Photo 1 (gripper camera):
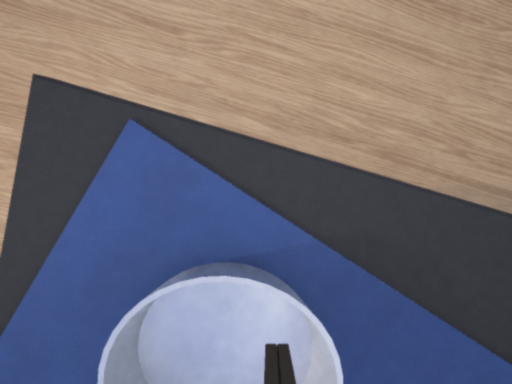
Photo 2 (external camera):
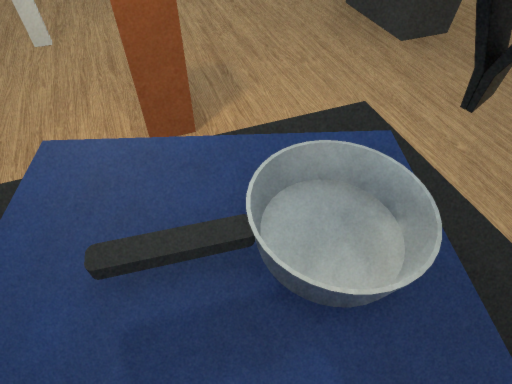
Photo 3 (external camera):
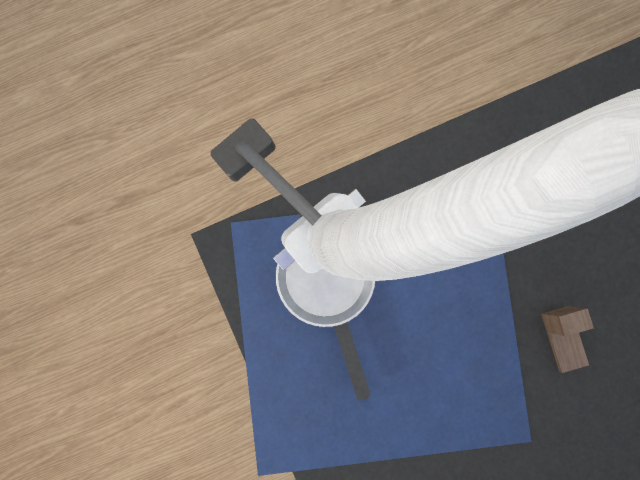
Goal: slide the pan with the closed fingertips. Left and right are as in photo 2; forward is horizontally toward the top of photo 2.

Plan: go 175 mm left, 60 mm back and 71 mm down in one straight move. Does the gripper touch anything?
No.
